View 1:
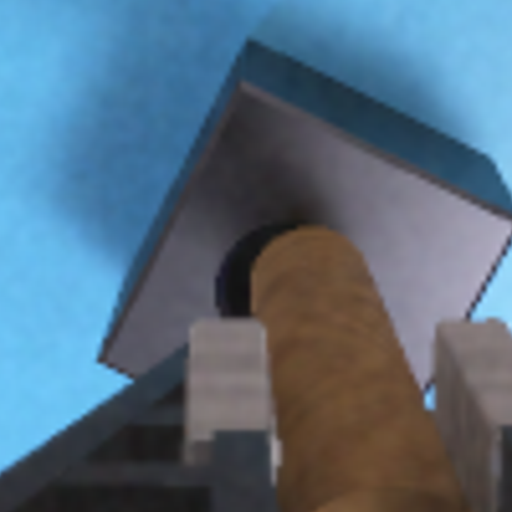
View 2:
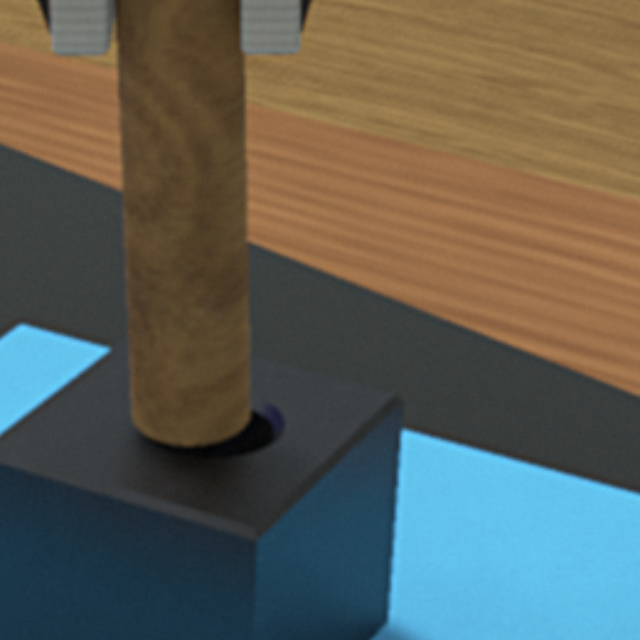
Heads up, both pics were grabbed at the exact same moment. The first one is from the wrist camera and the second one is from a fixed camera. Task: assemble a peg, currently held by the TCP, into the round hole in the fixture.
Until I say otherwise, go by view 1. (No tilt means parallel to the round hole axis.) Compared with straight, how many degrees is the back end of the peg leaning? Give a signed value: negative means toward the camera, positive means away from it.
-4°
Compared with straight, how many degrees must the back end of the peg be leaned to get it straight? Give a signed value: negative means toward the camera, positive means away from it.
+4°
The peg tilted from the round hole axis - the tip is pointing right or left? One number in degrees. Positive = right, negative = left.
-3
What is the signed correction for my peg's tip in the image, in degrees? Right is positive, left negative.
3°
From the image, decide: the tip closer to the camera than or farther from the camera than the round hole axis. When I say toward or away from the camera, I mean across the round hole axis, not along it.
closer
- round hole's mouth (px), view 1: (289, 293)
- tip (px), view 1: (310, 286)
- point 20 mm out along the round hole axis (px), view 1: (288, 354)
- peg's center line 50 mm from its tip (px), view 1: (347, 434)
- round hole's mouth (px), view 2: (212, 422)
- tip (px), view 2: (191, 412)
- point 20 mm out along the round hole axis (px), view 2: (217, 265)
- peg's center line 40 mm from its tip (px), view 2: (182, 98)
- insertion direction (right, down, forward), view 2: [-0.02, 0.90, 0.44]
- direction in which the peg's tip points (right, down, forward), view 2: [0.03, 0.87, 0.50]
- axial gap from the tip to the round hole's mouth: 1.9 mm
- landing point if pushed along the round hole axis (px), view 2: (190, 427)
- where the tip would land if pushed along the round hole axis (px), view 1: (310, 280)
